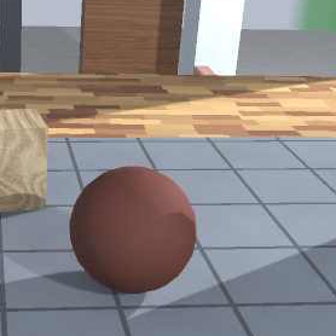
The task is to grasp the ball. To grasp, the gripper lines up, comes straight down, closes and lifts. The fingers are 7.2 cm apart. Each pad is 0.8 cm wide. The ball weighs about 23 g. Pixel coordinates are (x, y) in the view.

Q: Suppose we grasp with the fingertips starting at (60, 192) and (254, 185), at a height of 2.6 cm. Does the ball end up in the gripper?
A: No
